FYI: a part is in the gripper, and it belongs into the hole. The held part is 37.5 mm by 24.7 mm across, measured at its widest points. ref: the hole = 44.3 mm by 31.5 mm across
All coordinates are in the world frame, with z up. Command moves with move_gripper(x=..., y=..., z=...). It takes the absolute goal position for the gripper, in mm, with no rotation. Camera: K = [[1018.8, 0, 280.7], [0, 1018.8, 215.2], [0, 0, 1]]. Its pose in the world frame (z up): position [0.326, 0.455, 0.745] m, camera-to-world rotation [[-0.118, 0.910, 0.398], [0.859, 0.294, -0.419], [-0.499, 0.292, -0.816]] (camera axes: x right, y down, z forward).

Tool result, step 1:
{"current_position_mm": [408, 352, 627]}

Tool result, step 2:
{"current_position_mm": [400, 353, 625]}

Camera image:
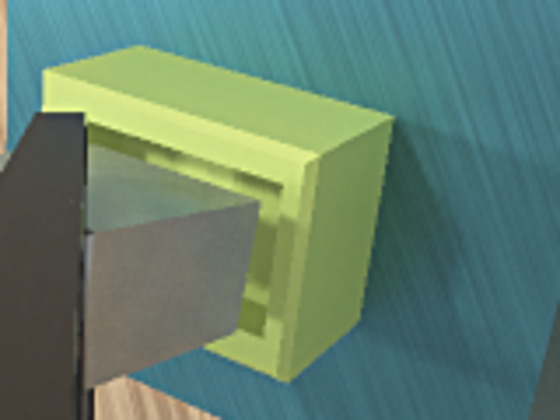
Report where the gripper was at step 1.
[408, 352, 627]

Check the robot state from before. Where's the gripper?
[400, 353, 625]
